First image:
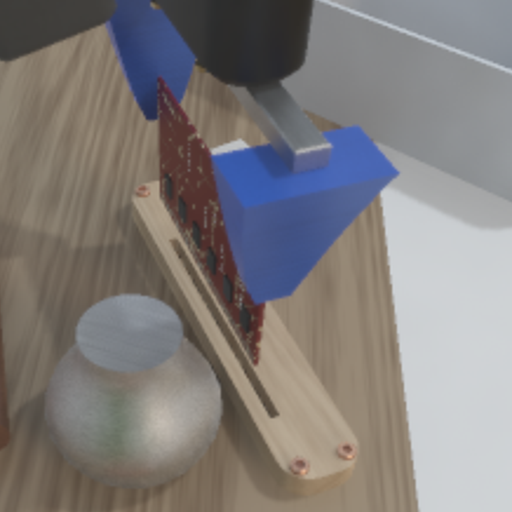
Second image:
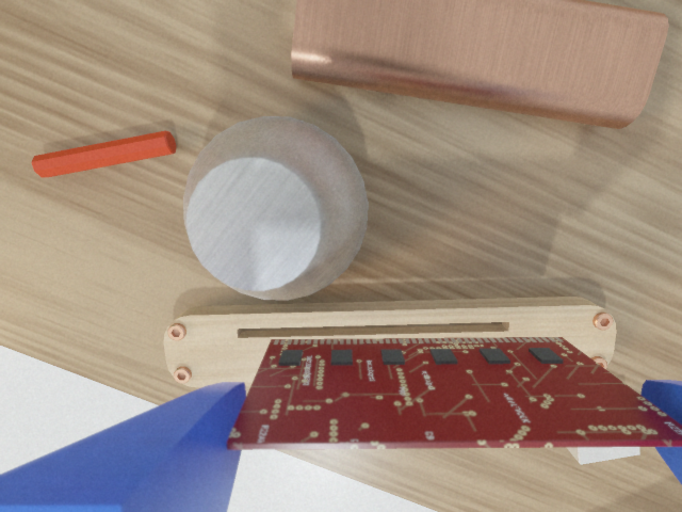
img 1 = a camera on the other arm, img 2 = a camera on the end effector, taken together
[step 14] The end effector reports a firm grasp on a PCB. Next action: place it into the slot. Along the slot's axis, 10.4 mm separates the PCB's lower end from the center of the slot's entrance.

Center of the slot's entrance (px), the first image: (219, 319)
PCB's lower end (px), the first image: (204, 274)
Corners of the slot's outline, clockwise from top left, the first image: (169, 240), (177, 238), (279, 414), (269, 417)
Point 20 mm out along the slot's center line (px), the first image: (222, 276)
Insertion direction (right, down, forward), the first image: [0.00, 0.60, 0.80]
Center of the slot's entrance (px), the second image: (372, 330)
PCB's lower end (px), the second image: (415, 340)
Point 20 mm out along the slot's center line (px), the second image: (377, 357)
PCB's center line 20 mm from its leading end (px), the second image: (430, 372)
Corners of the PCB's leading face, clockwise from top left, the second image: (278, 339), (554, 336), (553, 341), (278, 343)
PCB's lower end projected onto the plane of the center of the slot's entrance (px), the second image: (410, 327)
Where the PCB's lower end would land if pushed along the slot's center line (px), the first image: (203, 296)
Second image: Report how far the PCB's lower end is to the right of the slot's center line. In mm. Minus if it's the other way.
12.4
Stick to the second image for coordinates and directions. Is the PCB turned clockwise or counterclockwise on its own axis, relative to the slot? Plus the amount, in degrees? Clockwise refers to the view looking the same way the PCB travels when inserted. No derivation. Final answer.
1 deg clockwise
